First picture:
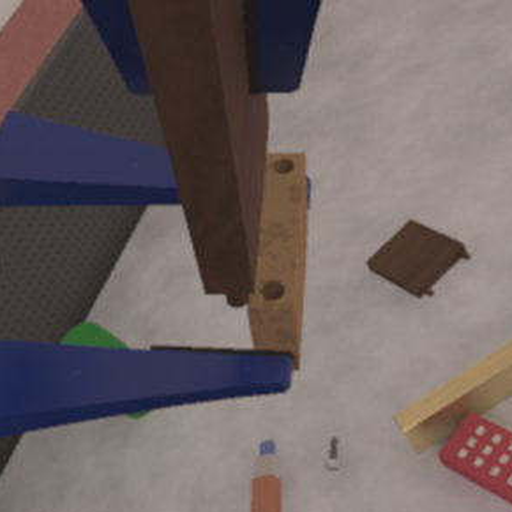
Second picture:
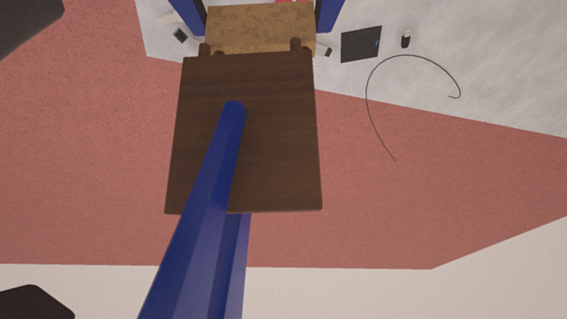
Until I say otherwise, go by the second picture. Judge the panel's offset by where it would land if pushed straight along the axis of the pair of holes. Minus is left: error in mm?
-5.3 mm
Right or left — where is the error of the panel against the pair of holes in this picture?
Left
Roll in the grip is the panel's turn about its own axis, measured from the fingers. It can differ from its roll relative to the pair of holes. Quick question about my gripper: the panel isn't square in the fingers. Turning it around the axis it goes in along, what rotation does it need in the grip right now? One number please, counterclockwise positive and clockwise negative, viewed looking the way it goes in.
4°
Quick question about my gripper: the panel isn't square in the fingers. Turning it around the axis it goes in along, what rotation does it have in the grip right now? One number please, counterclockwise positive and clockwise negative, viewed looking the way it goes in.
-4°
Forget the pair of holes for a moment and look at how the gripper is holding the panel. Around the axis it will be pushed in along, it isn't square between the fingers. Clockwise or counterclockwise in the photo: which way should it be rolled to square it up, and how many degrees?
counterclockwise, 4 degrees
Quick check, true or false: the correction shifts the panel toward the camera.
False
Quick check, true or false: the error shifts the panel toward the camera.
True
